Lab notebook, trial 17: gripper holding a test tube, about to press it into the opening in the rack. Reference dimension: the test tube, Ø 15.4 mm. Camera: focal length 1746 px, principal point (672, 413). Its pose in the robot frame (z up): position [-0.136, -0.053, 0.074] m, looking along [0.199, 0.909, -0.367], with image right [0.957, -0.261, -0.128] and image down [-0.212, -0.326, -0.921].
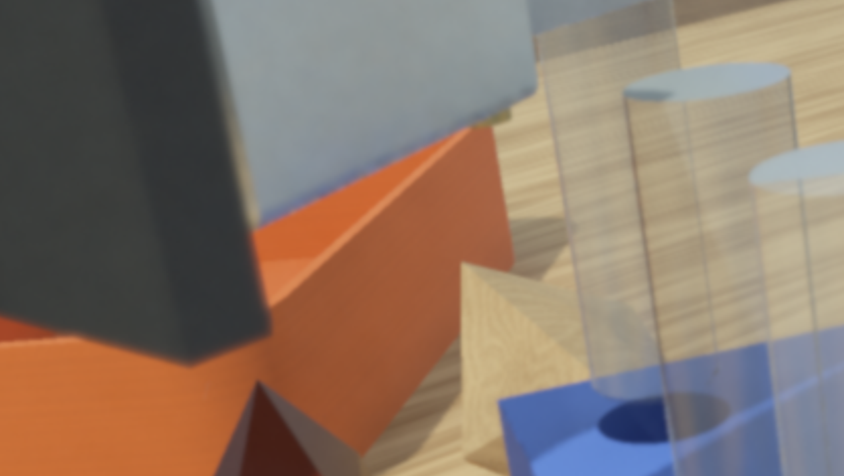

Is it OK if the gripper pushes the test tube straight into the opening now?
Yes. It's lined up and straight, so push it straight in.
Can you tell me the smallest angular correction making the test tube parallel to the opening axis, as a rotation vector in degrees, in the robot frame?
[0, 0, 0]
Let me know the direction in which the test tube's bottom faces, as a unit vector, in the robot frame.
[0.00, 0.00, -1.00]
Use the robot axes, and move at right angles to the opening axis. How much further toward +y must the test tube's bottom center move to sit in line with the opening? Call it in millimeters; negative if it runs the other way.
-0.3
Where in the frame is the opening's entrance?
(664, 417)
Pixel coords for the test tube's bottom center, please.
(656, 381)
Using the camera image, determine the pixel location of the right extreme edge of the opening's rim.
(730, 408)
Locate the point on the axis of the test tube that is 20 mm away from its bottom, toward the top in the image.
(633, 221)
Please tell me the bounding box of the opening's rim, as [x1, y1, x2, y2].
[597, 392, 730, 444]
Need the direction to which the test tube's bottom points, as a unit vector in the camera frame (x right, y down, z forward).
[0.13, 0.92, 0.37]
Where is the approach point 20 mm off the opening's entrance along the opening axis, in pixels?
(641, 258)
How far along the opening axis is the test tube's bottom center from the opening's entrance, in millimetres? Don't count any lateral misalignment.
4.5 mm
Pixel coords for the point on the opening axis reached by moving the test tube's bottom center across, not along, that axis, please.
(659, 382)
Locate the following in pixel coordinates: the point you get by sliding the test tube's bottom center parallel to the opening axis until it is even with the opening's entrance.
(661, 417)
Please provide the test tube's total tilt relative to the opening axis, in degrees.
0
